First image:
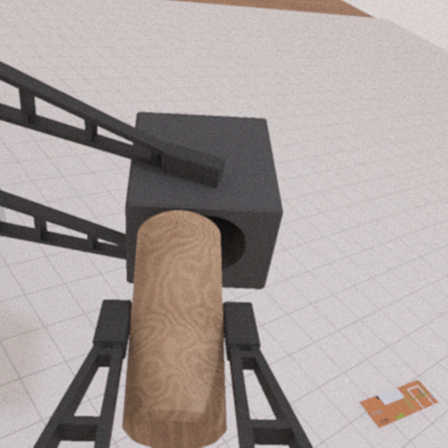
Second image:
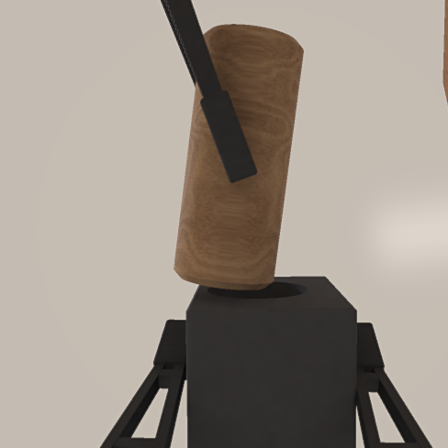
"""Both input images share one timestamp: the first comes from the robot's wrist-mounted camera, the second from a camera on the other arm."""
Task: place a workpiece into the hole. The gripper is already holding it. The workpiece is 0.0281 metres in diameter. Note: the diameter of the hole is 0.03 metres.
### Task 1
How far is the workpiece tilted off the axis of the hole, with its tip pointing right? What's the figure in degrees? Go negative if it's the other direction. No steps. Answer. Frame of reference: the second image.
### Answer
-7.5
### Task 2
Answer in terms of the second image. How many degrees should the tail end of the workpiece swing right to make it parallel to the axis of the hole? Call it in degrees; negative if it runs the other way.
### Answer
-7.5
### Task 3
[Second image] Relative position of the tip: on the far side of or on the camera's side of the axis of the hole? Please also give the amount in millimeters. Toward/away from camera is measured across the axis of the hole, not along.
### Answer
camera's side, 9.6 mm
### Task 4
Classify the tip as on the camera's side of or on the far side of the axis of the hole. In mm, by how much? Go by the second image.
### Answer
camera's side, 9.6 mm
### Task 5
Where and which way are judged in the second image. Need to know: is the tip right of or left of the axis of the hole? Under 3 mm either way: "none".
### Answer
left
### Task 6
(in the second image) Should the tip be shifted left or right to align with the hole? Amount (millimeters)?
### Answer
right, 10.0 mm
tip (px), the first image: (179, 232)
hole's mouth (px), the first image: (204, 245)
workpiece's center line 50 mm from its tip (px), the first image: (175, 373)
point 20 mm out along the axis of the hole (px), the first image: (205, 289)
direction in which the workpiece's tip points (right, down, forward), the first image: [0.02, -0.77, 0.64]
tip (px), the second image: (223, 281)
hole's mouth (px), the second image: (258, 289)
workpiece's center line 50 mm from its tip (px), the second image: (245, 101)
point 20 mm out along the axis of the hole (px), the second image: (257, 222)
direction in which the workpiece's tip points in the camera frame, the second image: [-0.13, 0.99, 0.06]
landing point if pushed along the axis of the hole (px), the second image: (223, 295)
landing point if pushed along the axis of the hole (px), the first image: (179, 224)
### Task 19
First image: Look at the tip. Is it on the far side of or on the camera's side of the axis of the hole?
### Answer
camera's side
